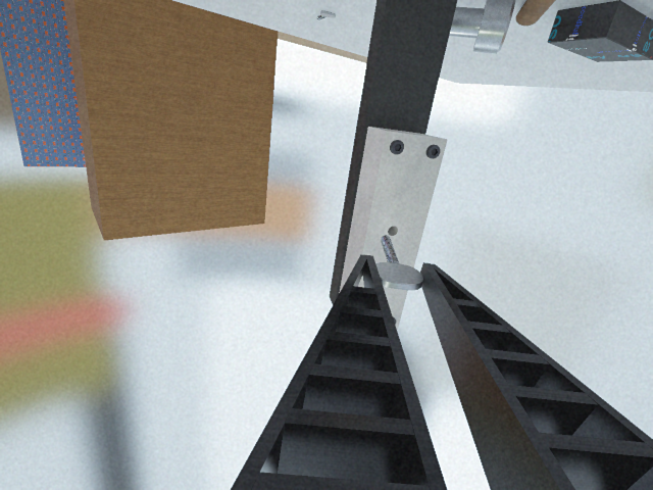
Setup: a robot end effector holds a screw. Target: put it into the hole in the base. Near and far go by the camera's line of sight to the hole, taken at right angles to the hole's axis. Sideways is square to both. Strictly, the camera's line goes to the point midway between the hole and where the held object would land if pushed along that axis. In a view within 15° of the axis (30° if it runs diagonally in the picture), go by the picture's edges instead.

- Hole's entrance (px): (392, 230)
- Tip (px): (385, 239)
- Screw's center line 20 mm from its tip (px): (394, 265)
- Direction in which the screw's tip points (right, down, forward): [0.00, -0.48, 0.88]
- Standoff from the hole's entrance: 11.9 mm
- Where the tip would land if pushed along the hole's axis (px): (375, 228)
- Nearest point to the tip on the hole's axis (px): (404, 241)
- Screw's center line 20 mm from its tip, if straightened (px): (406, 260)
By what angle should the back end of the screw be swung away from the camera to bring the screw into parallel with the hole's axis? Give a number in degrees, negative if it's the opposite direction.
5
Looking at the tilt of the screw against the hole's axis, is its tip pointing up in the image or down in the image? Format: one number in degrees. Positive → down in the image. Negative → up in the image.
-12
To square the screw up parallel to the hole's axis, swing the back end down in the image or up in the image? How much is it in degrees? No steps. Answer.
12 degrees up
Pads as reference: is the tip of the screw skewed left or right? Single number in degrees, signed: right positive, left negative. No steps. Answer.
0
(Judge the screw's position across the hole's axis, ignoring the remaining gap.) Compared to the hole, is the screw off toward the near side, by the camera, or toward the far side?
Toward the near side, 7.1 mm.
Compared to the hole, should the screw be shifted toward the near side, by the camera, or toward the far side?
Toward the far side, 7.1 mm.
